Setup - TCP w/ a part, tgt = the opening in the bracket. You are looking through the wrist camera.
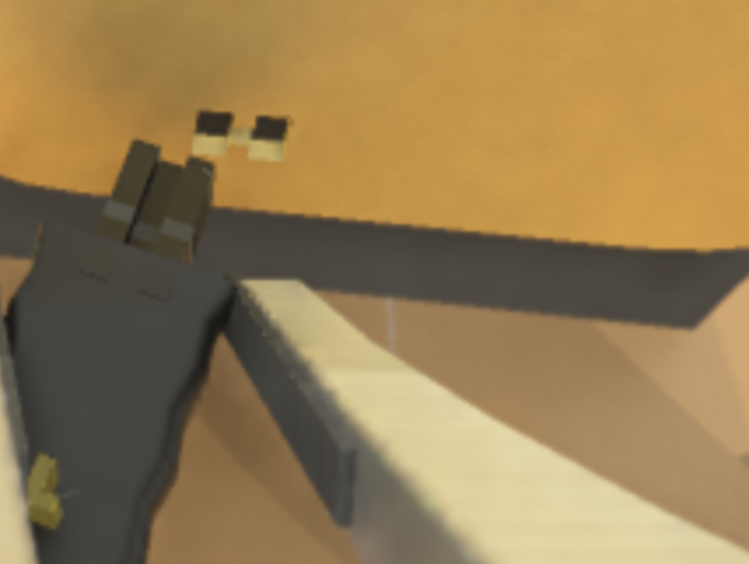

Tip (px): [174, 169]
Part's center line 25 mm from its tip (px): [56, 479]
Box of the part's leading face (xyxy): [133, 139, 217, 198]
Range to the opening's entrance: 11.3 cm
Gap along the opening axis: 3.1 mm
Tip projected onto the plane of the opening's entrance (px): [176, 133]
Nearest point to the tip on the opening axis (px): [239, 172]
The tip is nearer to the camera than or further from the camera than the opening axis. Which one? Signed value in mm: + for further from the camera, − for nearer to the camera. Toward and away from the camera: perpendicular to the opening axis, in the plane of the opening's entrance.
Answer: 0.3
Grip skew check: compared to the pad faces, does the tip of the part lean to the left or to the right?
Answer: Right
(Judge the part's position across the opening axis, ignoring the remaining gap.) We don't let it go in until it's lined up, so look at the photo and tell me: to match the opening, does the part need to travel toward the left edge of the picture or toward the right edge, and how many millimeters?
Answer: Toward the right edge, 4.8 mm
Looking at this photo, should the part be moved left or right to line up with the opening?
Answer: It should be moved right.
